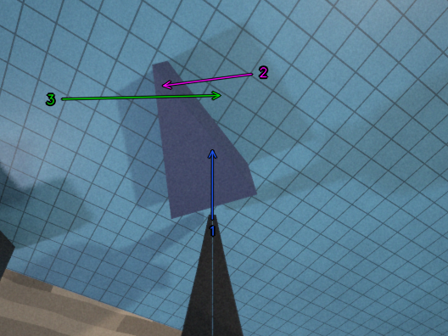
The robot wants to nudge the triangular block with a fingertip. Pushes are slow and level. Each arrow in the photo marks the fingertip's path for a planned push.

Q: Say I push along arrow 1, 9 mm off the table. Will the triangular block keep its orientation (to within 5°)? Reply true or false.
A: false
